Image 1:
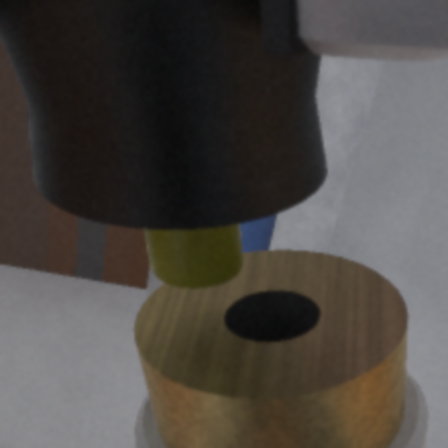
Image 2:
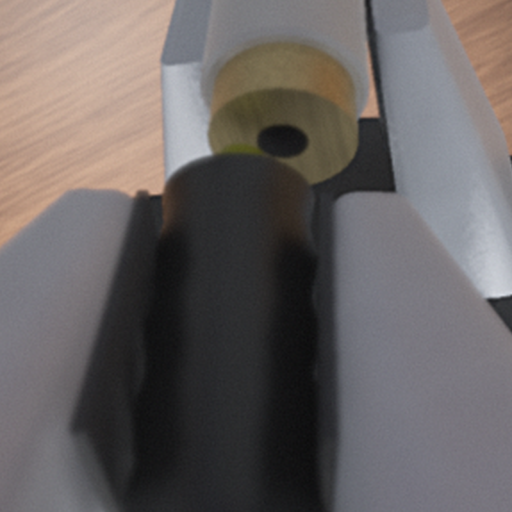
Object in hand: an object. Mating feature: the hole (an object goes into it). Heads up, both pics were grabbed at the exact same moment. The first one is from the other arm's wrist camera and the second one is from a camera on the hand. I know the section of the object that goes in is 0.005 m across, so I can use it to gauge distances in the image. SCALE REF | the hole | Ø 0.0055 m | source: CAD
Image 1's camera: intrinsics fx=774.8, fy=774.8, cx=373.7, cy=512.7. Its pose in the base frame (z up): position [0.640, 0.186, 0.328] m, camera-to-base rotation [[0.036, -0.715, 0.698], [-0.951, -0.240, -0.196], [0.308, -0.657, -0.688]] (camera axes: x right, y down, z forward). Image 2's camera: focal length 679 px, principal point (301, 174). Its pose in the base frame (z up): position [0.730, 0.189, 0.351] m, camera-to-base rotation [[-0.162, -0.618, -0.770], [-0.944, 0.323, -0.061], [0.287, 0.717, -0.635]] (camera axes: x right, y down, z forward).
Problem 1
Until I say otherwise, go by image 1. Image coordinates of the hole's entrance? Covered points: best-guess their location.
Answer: (272, 315)

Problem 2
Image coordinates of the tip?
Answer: (197, 267)

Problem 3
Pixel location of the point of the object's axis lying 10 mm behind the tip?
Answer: (172, 66)

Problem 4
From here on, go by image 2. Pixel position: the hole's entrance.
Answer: (282, 141)

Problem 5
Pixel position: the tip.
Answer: (240, 159)

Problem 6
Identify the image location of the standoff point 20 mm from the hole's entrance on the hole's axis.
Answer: (274, 320)

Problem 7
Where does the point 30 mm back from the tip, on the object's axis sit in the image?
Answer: (226, 472)

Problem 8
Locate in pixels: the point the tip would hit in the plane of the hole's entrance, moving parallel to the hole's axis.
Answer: (242, 140)

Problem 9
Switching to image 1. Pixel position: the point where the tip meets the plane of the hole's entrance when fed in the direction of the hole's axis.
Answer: (204, 306)

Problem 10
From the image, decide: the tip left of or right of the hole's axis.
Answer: Left

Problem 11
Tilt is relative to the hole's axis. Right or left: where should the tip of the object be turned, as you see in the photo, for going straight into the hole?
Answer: right

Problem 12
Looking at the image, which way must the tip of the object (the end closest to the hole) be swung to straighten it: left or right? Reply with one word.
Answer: right

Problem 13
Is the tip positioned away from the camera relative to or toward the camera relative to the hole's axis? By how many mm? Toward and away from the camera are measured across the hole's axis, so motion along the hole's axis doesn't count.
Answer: Away, 1.7 mm

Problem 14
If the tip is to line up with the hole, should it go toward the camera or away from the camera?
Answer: Toward
